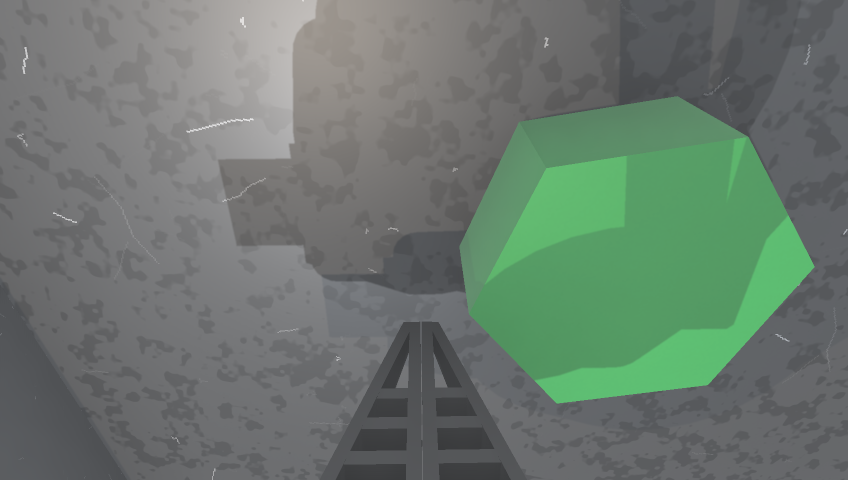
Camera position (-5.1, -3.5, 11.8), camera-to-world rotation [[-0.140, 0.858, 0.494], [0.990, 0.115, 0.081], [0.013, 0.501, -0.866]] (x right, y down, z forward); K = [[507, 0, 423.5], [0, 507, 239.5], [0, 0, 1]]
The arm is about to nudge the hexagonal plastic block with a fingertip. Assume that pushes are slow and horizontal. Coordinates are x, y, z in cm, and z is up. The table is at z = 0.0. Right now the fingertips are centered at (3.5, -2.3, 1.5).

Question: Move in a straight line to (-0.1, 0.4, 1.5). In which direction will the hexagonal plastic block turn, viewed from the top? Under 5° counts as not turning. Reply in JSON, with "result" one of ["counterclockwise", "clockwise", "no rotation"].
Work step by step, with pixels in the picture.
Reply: The push goes from (420, 329) to (555, 221).
In the picture, it goes mostly right.
The center of mass is at (614, 255).
The push's line passes above the center of mass.
Pushing right, above the center of mass, turns it clockwise.
Answer: {"result": "clockwise"}
